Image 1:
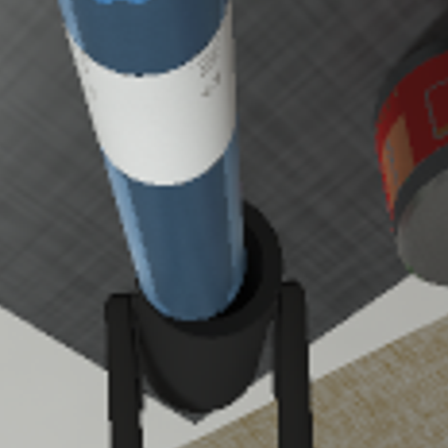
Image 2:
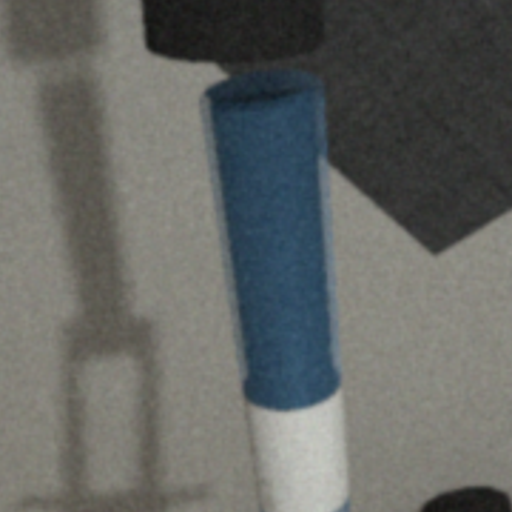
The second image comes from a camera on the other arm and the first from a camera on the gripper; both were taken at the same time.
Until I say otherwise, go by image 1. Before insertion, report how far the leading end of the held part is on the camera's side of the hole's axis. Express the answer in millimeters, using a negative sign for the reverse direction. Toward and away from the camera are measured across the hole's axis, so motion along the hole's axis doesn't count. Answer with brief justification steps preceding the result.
Image 1: tip at (191, 267), hole at (209, 264)
Image 2: tip at (259, 85), hole at (234, 43)
Let g be the gap along the axis, d the offset away from image 1's camera, and s the offset to the right in image 1
s ≈ -3.5 mm
In image 1 it looks -1.1 mm out along the axis: 0.36 g + 0.93 d + 0.02 s = -1.1
In image 2 it looks 6.5 mm out along the axis: 0.98 g - 0.18 d + 0.03 s = 6.5
Solving: g = 6.1 mm, d = -3.5 mm
So: 3.5

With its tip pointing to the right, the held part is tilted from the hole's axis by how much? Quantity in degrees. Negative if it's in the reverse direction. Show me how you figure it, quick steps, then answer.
Tip at (191, 267)
50 mm back along its center line: (169, 141)
If it were straight, that would be at (200, 144)
The difference has a component of 30.9 px to the left
At about 6.43 px/mm, that's 30.9 / 6.43 = 4.8 mm
Its tail end leans asin(4.8 / 50) = 6° that way, so its tip points to the right
So: 6

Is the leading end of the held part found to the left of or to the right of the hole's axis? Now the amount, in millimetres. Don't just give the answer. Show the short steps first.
Tip at (191, 267), hole at (209, 264)
Gap along the axis ≈ 6.0 mm
Pushed straight in, it lands at (190, 279)
Its miss has a component of 17.5 px to the left
Scale that way ≈ 4.95 px/mm
Offset = 17.5 / 4.95 = 3.5 mm
So: 3.5 mm left

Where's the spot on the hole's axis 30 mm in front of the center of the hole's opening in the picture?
(216, 198)

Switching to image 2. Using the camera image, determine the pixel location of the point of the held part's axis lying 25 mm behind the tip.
(275, 228)

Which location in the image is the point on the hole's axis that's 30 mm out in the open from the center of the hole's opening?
(240, 220)

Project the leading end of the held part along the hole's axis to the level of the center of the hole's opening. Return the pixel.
(259, 46)

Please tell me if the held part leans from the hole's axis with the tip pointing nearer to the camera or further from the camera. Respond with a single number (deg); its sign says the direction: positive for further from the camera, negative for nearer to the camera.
-1
